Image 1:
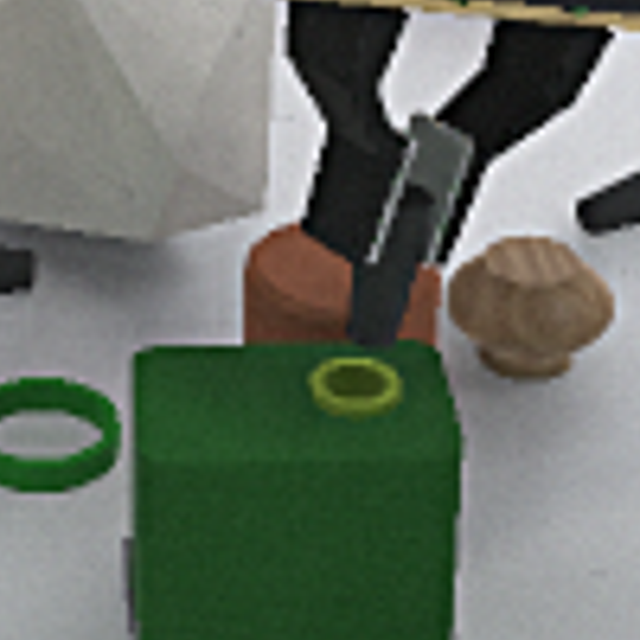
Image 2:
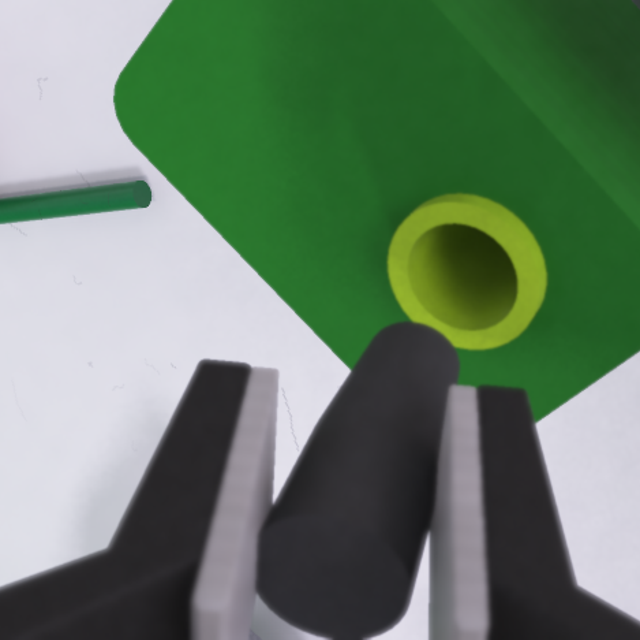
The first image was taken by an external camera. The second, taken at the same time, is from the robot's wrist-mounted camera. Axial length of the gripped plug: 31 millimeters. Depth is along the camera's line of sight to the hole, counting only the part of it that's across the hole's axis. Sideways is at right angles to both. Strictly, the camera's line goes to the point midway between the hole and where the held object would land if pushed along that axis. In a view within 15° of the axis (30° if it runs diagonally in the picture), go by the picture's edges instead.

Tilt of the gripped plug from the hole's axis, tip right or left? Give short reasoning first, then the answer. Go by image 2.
Tip at (413, 362)
30 mm back along its center line: (333, 568)
If it were straight, that would be at (267, 544)
The difference has a component of 65.8 px right
At about 12.62 px/mm, that's 65.8 / 12.62 = 5.2 mm
Its rear end leans asin(5.2 / 30) = 10° that way, so its tip points left
So: left
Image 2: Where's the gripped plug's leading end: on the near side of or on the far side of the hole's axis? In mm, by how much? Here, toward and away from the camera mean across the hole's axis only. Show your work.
Image 2: tip at (413, 362), hole at (461, 278)
Image 1: tip at (370, 338), hole at (355, 382)
Let g be the gap along the axis, d the offset away from image 2's camera, and s the offset to the right in image 2
s ≈ 1.7 mm
In image 2 it looks 9.7 mm out along the axis: 0.55 g + 0.84 d - 0.01 s = 9.7
In image 1 it looks 8.7 mm out along the axis: 0.83 g - 0.53 d + 0.16 s = 8.7
Solving: g = 12.4 mm, d = 3.5 mm
So: far side, 3.5 mm
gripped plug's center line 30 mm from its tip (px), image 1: (399, 200)
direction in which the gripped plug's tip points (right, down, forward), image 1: [-0.13, 0.92, 0.37]
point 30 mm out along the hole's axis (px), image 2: (340, 423)
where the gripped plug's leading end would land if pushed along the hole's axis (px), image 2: (456, 308)
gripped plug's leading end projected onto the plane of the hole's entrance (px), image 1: (368, 391)
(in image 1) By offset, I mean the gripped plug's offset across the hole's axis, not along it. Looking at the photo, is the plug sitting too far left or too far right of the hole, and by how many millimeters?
Too far right, 2.6 mm
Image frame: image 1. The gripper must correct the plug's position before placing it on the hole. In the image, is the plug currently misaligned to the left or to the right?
To the right
